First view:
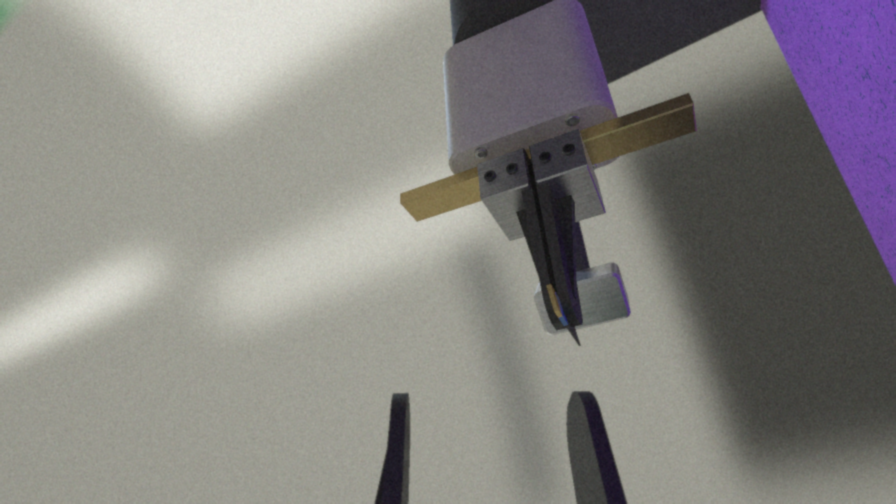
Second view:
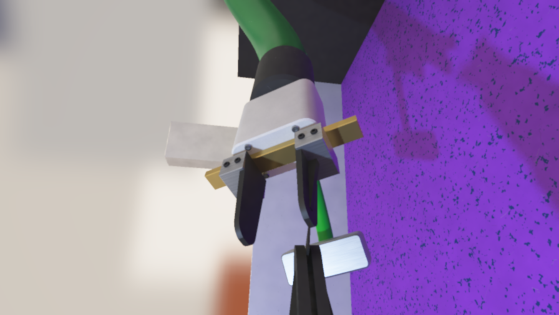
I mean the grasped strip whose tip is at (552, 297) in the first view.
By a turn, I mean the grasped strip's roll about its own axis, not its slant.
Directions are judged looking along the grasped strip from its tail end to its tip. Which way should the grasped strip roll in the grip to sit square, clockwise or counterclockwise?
counterclockwise
